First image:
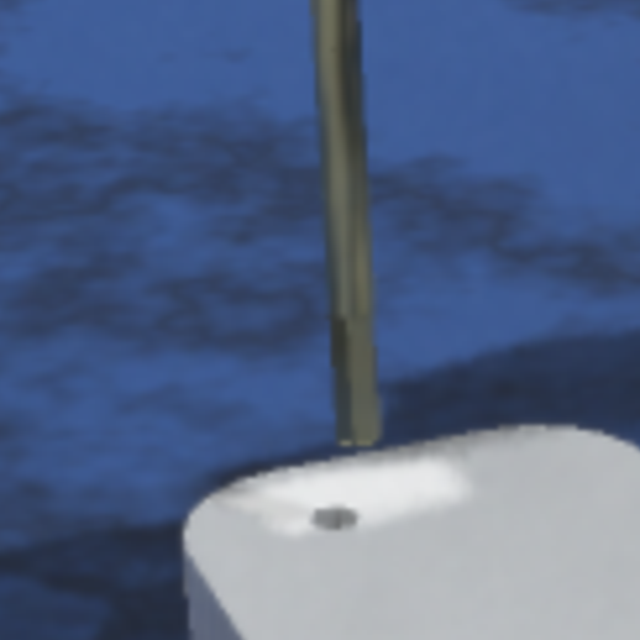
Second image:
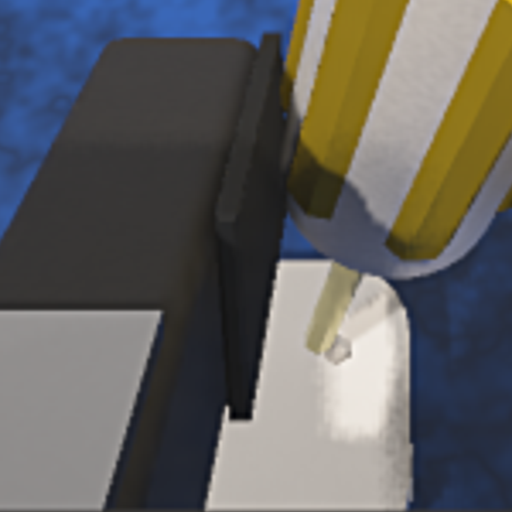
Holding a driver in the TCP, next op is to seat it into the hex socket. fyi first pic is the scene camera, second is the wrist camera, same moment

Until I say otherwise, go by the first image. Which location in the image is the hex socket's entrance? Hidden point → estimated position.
x=334, y=517

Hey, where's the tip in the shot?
x=358, y=441

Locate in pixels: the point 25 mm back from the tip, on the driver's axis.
x=340, y=109

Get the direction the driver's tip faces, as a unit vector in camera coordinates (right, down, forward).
[0.06, 0.93, 0.36]

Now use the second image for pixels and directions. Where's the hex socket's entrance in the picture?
x=336, y=349

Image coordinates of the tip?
x=317, y=341

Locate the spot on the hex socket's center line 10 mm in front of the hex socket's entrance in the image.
x=332, y=319

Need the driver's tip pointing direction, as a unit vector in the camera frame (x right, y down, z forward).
[-0.19, 0.49, 0.85]

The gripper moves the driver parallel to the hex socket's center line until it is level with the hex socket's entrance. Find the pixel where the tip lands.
x=321, y=361

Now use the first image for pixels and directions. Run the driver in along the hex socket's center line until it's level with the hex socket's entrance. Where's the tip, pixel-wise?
x=362, y=524

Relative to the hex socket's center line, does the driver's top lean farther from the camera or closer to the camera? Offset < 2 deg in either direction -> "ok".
Farther

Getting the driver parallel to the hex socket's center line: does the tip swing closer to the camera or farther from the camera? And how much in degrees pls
Farther, 11.4 deg

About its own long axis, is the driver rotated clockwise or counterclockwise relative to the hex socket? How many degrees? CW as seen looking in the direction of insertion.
Unclear from this view: probably between 16.0 deg clockwise and 13.0 deg counterclockwise. A closer look or another angle would help.

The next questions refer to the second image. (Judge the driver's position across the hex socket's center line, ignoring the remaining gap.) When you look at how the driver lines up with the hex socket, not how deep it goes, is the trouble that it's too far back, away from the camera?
No

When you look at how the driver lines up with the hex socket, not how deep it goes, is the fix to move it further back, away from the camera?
Yes
